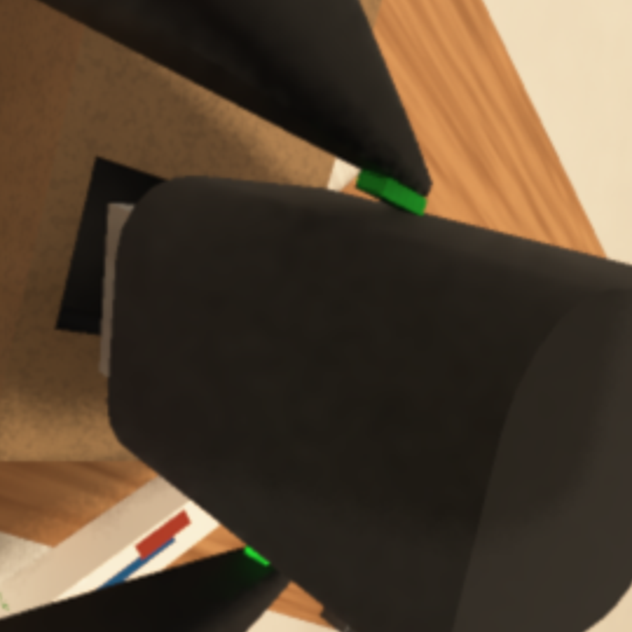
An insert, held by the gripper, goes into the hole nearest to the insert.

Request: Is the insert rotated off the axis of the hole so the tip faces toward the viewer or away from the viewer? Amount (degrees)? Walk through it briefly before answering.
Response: If it were straight, the insert would be seen about 33° from end-on
It's seen about 35° from end-on
Its rear end leans 35 - 33 = 2° away from the viewer, so its tip points toward the viewer
Answer: 2 deg toward

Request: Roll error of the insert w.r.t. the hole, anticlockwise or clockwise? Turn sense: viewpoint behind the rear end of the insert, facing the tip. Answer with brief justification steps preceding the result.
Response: Across its tip, its midline runs from (169, 357) to (181, 210)
Matched to the hole, that would run from (156, 357) to (194, 213)
So it's rolled about 11° anticlockwise
Answer: anticlockwise

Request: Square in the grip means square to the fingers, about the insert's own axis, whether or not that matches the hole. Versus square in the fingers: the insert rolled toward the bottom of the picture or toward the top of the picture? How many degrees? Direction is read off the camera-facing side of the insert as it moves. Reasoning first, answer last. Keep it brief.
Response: Across its tip, its midline runs from (169, 357) to (181, 210)
Square in the fingers, that would run from (156, 357) to (194, 213)
So it's rolled about 11° toward the bottom of the picture
Answer: 11 deg down

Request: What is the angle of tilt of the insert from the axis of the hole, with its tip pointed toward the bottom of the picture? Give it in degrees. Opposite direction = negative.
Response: 0

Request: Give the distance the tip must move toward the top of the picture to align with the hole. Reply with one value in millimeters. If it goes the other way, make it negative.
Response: 2.4

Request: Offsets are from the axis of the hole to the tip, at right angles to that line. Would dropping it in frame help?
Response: No

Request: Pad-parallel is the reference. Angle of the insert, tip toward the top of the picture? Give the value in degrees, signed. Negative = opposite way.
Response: 0

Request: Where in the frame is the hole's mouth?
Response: (153, 262)

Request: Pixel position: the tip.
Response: (175, 286)

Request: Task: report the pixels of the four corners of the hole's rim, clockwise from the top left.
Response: (95, 155), (239, 203), (200, 349), (54, 329)

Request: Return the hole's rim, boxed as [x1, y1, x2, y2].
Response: [54, 155, 239, 349]

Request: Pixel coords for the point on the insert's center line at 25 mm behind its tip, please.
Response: (259, 326)

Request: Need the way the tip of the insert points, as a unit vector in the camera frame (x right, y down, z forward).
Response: [-0.70, -0.34, 0.63]

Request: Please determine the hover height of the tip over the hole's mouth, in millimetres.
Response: 9.2

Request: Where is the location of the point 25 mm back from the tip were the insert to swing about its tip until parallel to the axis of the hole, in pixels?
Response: (257, 324)

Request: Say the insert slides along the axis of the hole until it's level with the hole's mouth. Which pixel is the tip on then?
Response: (149, 274)

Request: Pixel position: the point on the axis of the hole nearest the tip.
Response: (178, 273)
